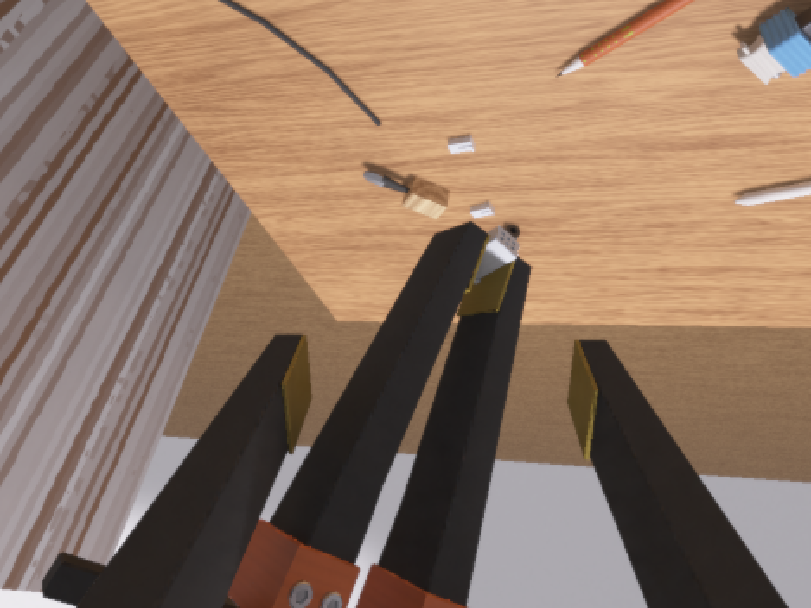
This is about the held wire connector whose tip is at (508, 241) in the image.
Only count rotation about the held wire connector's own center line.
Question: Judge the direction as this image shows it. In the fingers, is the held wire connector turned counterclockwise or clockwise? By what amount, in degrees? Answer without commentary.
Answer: 8° clockwise
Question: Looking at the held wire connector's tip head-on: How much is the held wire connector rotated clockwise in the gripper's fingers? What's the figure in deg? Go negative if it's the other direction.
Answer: 8
